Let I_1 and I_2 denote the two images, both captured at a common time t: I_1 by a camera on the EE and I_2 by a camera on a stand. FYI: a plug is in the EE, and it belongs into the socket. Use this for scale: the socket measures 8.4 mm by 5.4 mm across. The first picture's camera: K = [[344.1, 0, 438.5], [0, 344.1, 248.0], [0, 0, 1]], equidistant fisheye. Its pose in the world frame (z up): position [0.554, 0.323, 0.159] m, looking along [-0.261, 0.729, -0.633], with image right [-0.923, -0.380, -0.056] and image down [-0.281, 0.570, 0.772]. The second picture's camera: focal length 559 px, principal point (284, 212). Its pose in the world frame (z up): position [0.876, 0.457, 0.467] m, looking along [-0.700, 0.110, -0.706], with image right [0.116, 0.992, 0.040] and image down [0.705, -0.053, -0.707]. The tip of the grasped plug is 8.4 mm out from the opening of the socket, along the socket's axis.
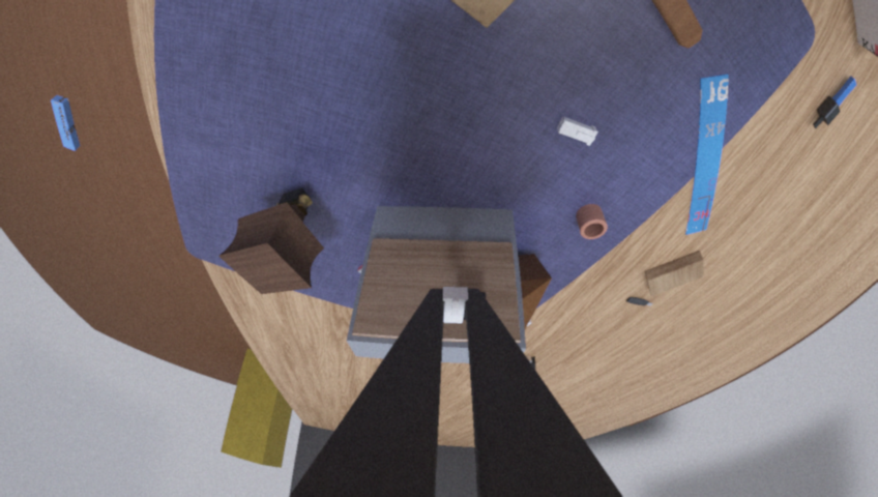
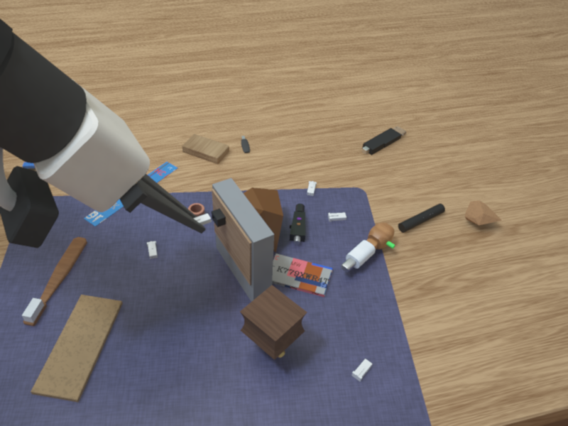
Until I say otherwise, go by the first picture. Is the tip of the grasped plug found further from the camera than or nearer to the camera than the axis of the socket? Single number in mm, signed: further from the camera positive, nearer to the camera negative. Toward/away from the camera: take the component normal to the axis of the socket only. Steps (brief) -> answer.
The first picture: leading end at (453, 317), socket at (471, 301)
The second picture: leading end at (209, 217), socket at (214, 219)
Let g be the gap along the axis, d the offset away from the first picture's camera, and s the offset to the right in the first picture
s ≈ -7.7 mm
In the first picture it looks -8.1 mm out along the axis: 0.51 g + 0.86 d + 0.04 s = -8.1
In the second picture it looks 3.9 mm out along the axis: 0.96 g + 0.21 d + 0.17 s = 3.9
Solving: g = 8.5 mm, d = -14.1 mm
Answer: -14.1
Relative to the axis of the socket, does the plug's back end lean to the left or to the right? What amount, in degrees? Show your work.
Leading end at (453, 317)
10 mm back along its center line: (454, 306)
If it were straight, that would be at (453, 306)
The difference has a component of 0.7 px to the right
At about 2.45 px/mm, that's 0.7 / 2.45 = 0.3 mm
Its back end leans asin(0.3 / 10) = 2° that way, so its leading end points to the left
Answer: Right, 2 deg
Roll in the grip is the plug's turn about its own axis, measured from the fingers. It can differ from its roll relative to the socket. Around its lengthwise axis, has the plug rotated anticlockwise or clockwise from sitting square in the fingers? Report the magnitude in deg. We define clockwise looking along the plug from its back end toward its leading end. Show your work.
Across its leading end, its midline runs from (443, 317) to (462, 318)
Square in the fingers, that would run from (443, 317) to (462, 318)
So it's rolled about 0°
Answer: 0 deg
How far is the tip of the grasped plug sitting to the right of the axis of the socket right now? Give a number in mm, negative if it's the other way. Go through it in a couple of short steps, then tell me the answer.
Leading end at (453, 317), socket at (471, 301)
Gap along the axis ≈ 8.4 mm
Pushed straight in, it lands at (452, 326)
Its miss has a component of 16.6 px to the left
Scale that way ≈ 2.15 px/mm
Offset = 16.6 / 2.15 = 7.7 mm
Answer: -7.7
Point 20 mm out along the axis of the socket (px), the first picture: (474, 277)
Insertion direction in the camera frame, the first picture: [0.02, 0.63, 0.77]
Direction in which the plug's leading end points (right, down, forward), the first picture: [-0.01, 0.65, 0.76]
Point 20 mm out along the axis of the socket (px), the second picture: (195, 226)
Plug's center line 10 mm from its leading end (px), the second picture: (199, 221)
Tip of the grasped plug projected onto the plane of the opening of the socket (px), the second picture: (217, 214)
